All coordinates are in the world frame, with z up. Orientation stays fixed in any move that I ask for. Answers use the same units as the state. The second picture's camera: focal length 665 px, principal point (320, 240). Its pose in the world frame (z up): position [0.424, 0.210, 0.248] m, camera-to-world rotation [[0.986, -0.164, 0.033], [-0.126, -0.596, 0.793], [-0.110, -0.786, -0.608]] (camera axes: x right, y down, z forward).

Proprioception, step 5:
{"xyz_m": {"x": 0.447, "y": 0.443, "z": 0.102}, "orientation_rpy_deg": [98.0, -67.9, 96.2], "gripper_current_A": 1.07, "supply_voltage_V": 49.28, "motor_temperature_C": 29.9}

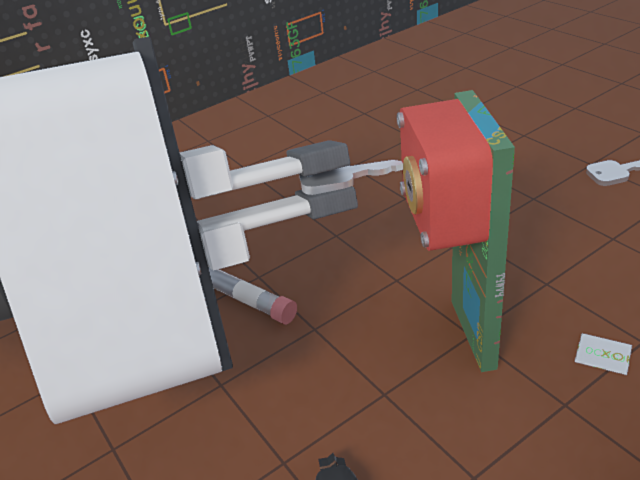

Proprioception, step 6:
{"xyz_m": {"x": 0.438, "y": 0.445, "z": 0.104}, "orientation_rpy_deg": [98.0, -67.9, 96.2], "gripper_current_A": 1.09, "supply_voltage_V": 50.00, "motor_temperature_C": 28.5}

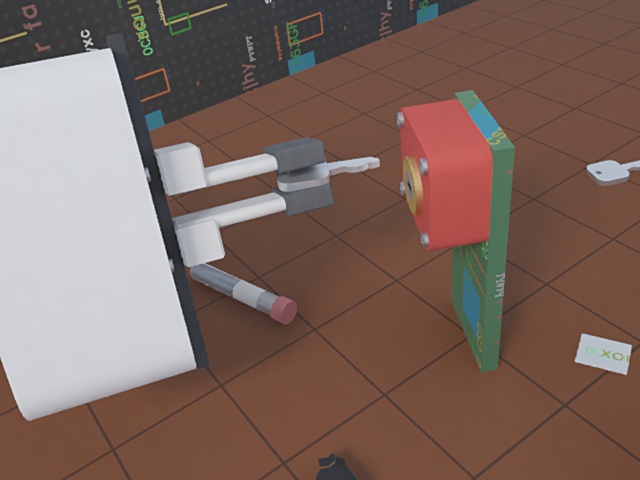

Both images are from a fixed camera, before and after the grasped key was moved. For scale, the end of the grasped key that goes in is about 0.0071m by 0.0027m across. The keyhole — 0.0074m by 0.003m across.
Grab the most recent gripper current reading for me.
1.09 A
